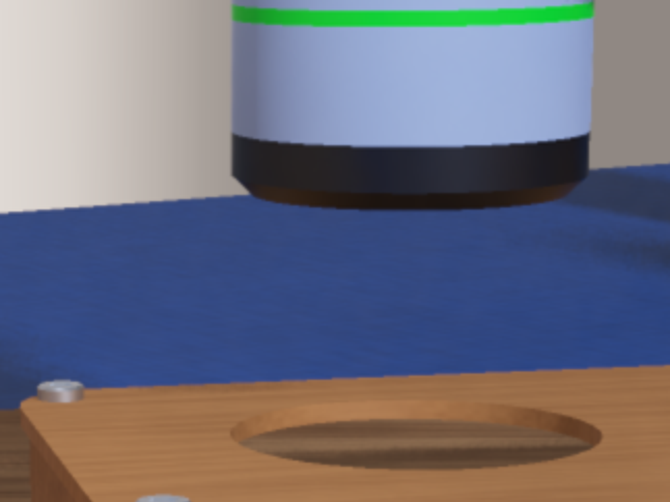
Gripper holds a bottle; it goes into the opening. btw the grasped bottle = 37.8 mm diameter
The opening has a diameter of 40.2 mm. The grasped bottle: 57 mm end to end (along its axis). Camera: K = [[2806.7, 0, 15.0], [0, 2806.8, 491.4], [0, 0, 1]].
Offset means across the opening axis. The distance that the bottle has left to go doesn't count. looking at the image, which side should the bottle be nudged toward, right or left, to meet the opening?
right
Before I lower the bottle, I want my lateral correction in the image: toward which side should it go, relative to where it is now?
The right.
